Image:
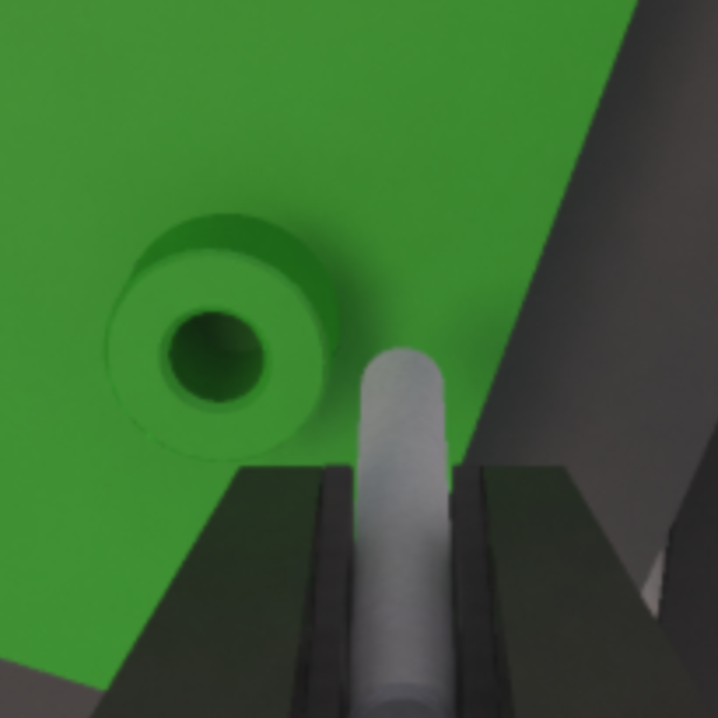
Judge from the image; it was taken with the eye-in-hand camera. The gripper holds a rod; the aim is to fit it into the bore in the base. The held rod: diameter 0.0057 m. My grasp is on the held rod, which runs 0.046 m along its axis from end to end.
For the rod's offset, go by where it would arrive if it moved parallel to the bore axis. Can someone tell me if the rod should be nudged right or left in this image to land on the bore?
It should be nudged left.
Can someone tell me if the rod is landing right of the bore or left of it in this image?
It's landing right of it.
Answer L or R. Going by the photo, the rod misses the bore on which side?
R
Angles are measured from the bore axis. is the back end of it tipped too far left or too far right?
right
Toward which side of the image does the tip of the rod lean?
Left
